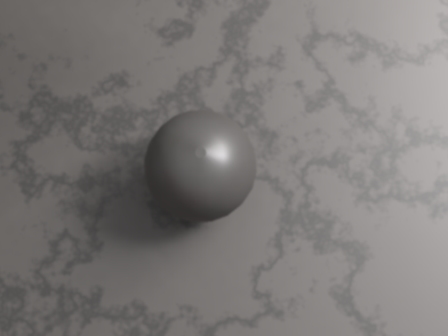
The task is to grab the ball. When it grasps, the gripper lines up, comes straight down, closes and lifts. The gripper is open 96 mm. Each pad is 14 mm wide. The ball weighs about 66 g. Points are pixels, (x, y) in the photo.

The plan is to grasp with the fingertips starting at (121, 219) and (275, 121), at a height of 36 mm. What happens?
It's held firmly, and lifts cleanly.
